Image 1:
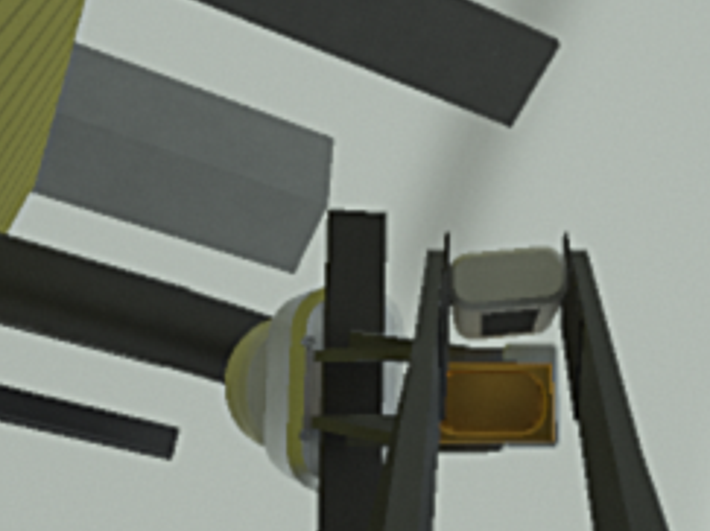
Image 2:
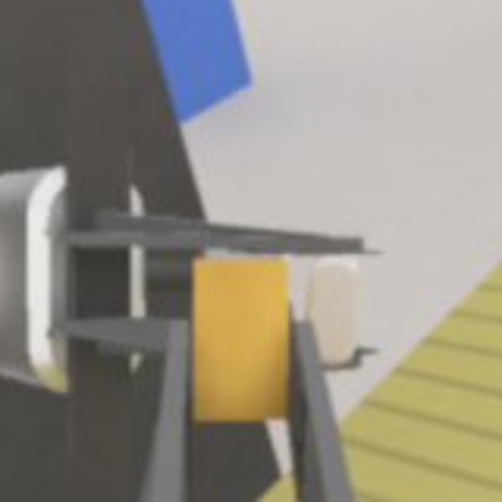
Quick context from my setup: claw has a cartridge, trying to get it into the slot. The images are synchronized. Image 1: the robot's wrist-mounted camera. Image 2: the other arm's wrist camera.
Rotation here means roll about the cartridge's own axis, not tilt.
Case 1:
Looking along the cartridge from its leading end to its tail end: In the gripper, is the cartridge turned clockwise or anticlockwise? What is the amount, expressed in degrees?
clockwise, 6 deg

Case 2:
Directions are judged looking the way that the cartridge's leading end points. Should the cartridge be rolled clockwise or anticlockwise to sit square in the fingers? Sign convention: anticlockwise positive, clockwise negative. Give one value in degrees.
-6

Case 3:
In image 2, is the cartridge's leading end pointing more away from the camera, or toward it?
toward

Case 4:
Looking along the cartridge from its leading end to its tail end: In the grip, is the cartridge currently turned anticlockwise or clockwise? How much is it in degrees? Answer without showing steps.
clockwise, 6 deg
